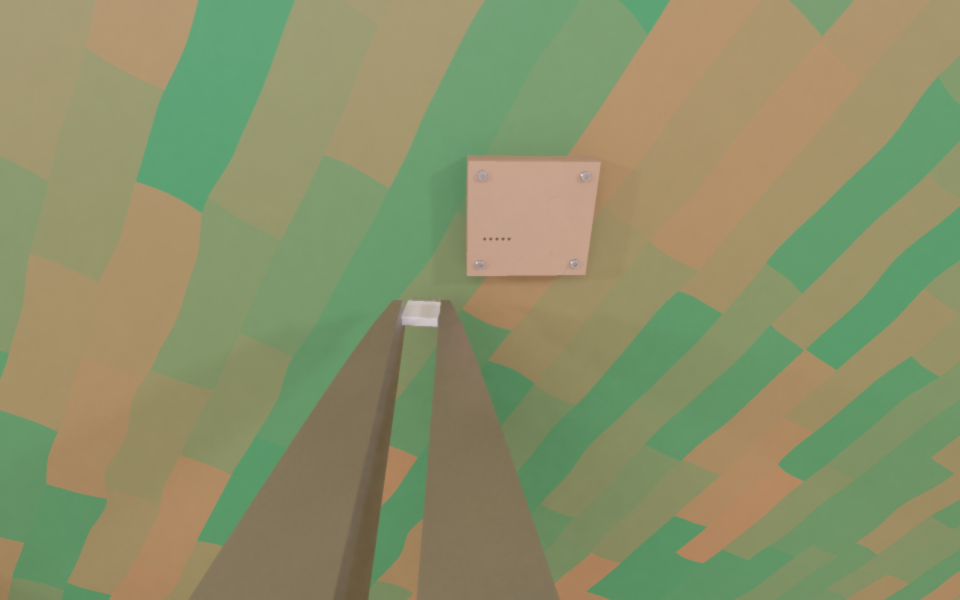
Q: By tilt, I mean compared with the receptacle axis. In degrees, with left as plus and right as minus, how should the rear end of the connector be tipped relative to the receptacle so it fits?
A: -7°
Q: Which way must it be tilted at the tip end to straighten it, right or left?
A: left
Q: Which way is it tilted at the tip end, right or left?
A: right
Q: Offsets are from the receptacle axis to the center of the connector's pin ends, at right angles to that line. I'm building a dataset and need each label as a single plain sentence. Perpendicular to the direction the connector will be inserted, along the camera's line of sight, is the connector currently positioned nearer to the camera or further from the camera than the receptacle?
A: It is positioned further from the camera.
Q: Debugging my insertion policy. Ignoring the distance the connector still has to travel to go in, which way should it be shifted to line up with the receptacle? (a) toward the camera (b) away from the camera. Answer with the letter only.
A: a
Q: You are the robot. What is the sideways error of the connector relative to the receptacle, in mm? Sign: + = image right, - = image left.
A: -30.5 mm
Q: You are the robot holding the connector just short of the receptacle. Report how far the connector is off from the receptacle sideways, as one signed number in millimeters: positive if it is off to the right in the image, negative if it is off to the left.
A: -30.5 mm
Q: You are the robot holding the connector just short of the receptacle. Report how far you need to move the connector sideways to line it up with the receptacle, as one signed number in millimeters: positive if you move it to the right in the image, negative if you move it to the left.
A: +30.5 mm
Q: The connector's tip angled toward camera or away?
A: away
